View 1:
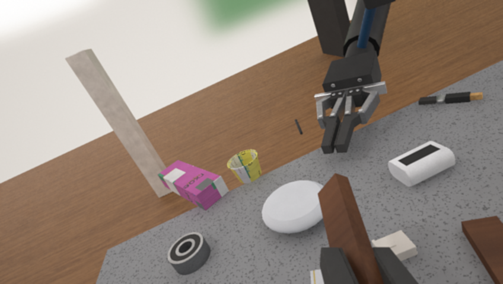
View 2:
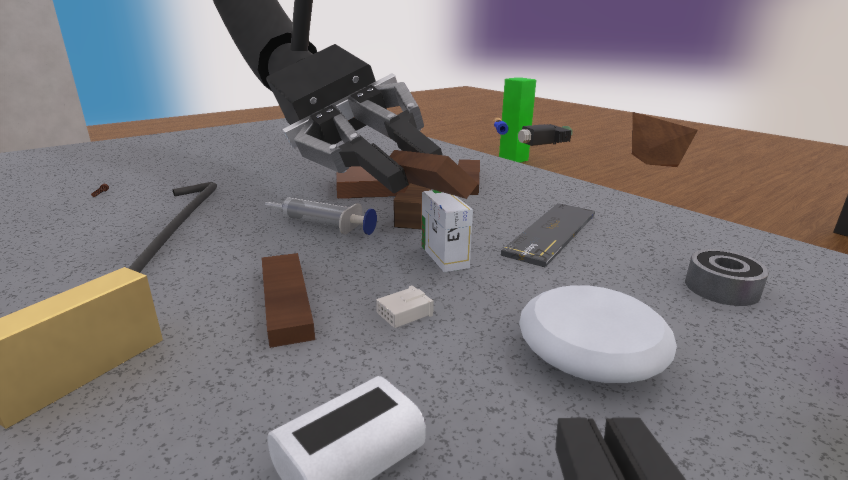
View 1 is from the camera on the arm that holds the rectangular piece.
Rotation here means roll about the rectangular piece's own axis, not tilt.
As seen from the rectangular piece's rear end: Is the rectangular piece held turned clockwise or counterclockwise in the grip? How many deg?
Clockwise, 23.6°
